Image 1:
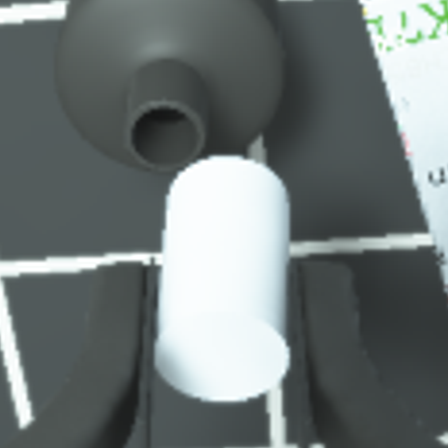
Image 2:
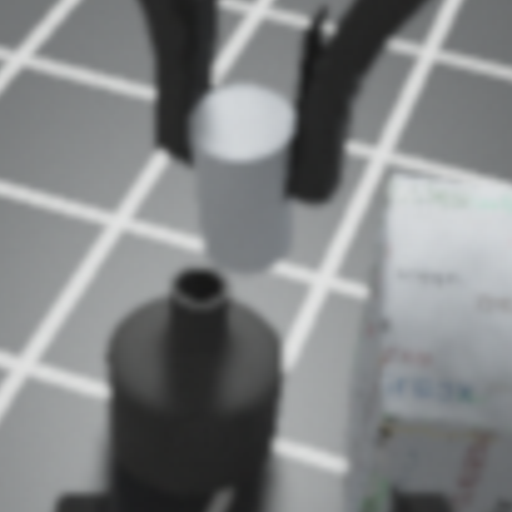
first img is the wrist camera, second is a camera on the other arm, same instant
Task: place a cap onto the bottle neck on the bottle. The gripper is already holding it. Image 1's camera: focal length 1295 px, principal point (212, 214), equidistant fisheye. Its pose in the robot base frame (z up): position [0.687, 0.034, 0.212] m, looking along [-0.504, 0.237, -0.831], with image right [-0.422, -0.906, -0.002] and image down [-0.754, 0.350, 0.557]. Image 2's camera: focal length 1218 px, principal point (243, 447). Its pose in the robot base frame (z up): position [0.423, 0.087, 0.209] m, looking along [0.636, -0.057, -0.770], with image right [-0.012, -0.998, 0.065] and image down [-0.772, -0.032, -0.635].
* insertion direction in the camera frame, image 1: [0.00, -0.56, 0.83]
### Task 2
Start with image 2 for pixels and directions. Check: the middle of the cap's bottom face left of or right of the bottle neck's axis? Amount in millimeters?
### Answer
8.4 mm right
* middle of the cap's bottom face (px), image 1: (228, 202)
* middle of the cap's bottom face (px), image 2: (247, 241)
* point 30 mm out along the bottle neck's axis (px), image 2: (206, 161)
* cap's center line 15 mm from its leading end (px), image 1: (224, 278)
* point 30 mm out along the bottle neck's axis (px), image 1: (157, 254)
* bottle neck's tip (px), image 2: (200, 285)
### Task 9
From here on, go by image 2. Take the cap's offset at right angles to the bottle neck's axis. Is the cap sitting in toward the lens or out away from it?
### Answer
in
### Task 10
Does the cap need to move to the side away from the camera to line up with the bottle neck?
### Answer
Yes
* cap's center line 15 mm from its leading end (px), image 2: (244, 182)
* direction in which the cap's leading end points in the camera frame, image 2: [0.03, 0.54, 0.84]
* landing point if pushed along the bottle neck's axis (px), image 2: (241, 304)
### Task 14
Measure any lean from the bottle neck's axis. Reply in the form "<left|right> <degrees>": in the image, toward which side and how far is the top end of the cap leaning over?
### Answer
left 5.3
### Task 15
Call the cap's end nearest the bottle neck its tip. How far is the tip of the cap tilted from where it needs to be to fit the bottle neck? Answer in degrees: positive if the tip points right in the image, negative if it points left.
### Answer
+5.3°
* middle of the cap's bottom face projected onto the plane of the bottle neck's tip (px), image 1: (227, 143)
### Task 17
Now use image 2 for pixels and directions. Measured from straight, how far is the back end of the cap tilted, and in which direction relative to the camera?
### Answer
7.2°, toward the camera
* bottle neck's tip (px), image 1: (164, 137)
